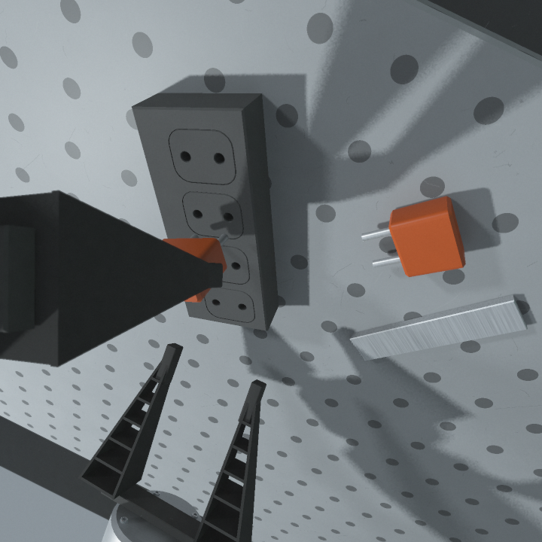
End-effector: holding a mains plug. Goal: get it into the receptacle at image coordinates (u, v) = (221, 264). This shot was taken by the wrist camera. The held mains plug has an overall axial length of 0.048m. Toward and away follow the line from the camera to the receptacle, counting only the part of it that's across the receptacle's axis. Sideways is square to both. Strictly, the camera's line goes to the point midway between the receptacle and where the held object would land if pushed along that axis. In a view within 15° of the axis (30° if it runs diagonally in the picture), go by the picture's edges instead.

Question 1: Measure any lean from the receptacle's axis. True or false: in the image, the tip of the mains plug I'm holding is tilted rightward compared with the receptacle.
True

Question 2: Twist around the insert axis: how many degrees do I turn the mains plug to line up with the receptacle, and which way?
9°, clockwise

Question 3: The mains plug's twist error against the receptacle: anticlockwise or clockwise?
The twist error is anticlockwise.

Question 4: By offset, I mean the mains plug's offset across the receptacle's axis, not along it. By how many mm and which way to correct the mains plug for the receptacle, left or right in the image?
14.6 mm right

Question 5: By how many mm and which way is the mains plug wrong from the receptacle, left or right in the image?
14.6 mm left

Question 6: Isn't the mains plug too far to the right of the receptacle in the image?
No

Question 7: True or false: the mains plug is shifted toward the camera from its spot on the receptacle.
True
